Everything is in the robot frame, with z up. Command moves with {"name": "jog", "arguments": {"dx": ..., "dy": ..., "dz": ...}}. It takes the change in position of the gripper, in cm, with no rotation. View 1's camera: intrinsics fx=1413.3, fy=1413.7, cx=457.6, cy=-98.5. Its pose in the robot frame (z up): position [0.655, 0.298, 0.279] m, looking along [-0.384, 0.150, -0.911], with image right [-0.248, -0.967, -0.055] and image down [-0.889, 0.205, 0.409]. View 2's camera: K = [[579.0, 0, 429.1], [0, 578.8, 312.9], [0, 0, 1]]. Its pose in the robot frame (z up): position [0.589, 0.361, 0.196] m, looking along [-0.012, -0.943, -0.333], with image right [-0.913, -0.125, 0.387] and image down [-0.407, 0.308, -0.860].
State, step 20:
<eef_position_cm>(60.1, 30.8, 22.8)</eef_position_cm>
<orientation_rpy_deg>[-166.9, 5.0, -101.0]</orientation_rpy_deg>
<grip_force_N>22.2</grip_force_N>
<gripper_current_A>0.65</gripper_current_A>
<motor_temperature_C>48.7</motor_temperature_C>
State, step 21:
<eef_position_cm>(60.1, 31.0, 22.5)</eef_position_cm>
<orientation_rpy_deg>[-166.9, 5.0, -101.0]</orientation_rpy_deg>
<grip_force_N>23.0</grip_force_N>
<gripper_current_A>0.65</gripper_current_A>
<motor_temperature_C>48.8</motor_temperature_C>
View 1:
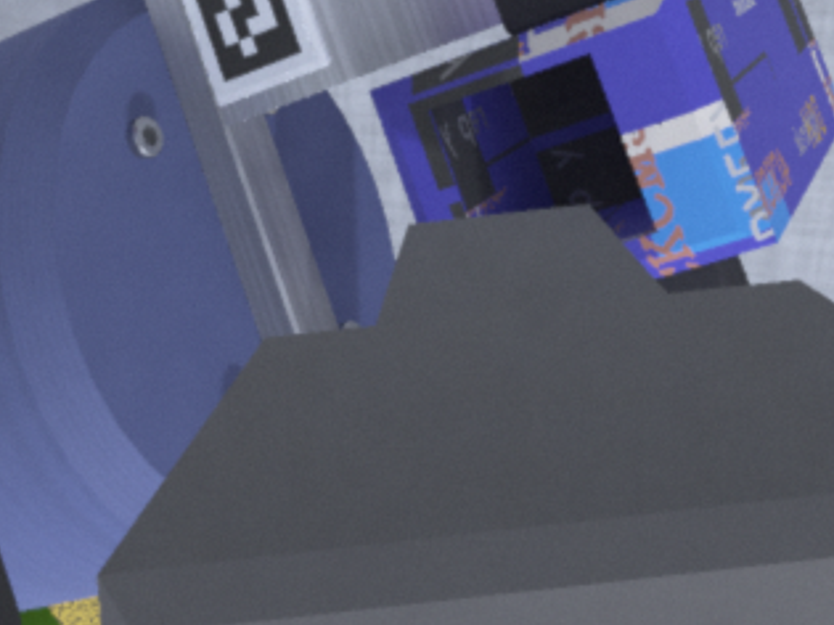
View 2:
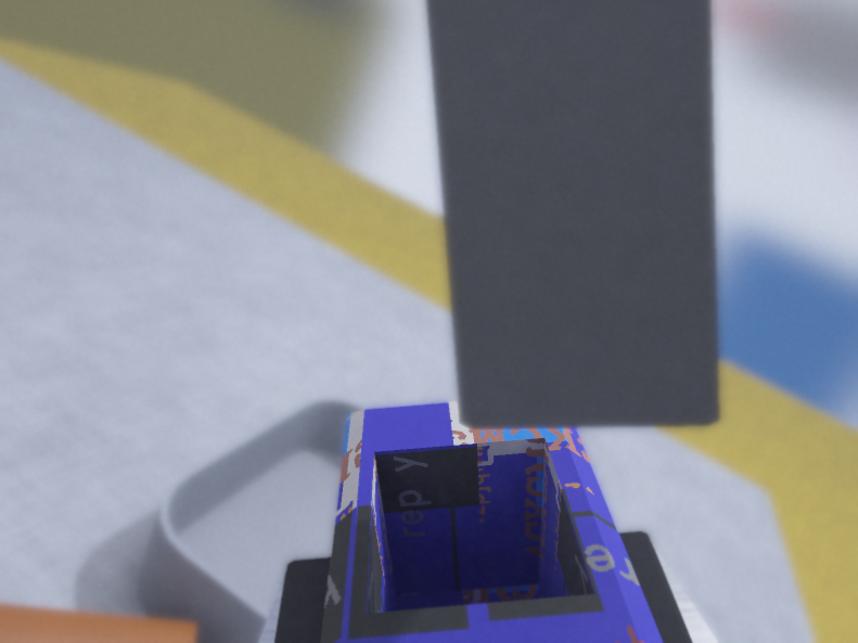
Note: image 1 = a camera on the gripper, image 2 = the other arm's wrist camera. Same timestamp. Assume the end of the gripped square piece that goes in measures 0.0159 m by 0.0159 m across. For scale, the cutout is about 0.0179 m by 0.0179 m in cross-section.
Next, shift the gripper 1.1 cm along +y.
{"name": "jog", "arguments": {"dx": 0.0, "dy": 1.1, "dz": 0.0}}
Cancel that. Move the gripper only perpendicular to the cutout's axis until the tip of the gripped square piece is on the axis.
{"name": "jog", "arguments": {"dx": 0.8, "dy": 0.0, "dz": -0.4}}
